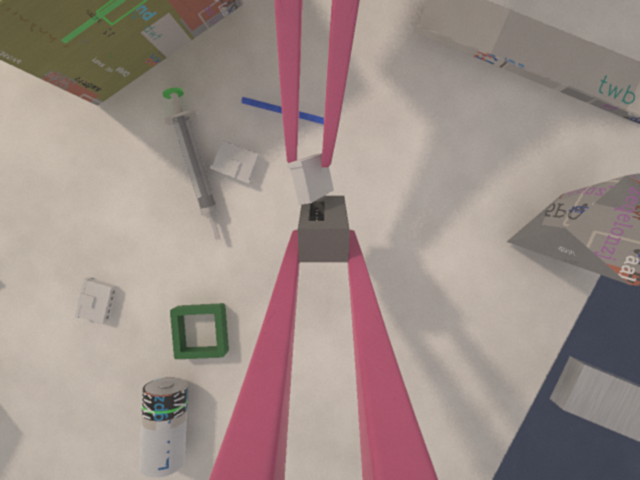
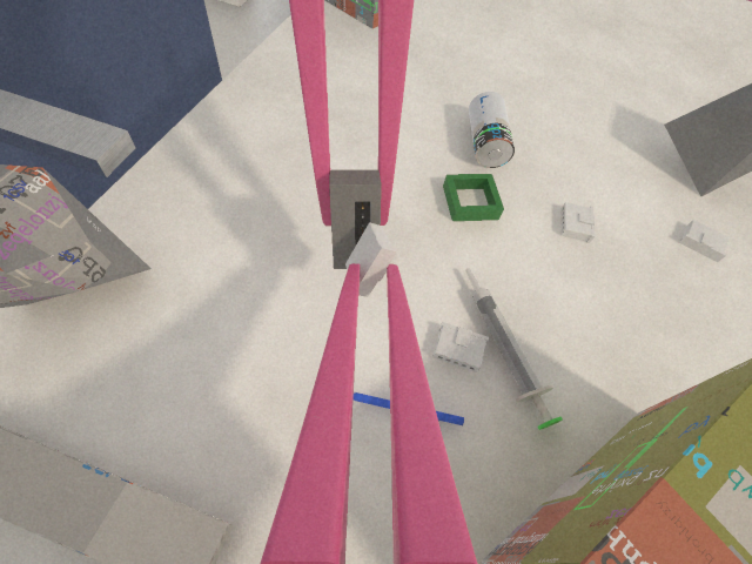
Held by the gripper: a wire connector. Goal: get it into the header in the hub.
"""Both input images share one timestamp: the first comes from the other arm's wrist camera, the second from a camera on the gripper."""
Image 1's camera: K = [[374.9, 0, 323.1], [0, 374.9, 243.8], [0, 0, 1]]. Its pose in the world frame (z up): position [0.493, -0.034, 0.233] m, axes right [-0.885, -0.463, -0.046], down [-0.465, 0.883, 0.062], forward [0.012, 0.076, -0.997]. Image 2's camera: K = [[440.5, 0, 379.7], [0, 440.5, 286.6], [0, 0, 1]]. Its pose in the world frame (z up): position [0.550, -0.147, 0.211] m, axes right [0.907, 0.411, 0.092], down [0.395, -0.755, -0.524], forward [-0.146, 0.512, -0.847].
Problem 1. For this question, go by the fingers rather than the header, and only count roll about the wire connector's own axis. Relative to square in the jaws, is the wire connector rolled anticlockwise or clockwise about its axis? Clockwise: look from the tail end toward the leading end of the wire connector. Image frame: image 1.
Clockwise

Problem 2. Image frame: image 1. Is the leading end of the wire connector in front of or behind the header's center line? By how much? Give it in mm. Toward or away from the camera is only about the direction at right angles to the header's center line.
Behind, 6.8 mm

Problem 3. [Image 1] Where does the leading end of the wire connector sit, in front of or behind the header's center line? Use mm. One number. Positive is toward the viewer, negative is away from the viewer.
-6.8

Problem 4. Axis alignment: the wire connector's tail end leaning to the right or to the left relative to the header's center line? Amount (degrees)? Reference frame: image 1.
Left, 12°

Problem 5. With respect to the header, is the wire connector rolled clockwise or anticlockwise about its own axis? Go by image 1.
Clockwise

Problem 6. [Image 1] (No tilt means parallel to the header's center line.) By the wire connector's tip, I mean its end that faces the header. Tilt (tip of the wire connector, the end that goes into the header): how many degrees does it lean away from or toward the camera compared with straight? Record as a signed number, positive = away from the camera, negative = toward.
-9°
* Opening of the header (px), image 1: (316, 210)
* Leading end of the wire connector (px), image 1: (317, 197)
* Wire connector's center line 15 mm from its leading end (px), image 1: (310, 165)
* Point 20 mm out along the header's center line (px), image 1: (316, 167)
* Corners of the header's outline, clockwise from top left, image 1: (310, 201), (324, 201), (324, 220), (308, 220)
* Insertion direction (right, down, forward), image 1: [0.00, 0.90, 0.44]
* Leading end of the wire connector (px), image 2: (363, 245)
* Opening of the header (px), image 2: (362, 227)
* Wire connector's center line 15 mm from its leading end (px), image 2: (372, 268)
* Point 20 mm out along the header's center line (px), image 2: (364, 251)
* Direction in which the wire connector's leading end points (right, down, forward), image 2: [-0.27, -0.68, 0.68]
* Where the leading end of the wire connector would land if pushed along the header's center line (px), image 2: (362, 241)
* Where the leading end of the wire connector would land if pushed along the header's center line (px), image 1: (317, 205)

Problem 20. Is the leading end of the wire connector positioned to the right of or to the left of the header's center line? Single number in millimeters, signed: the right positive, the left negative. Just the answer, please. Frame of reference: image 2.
-0.5

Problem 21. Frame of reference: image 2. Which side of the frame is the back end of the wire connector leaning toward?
Right

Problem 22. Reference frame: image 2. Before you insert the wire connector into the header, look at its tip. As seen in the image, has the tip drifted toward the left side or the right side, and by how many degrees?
The left side, 12 degrees
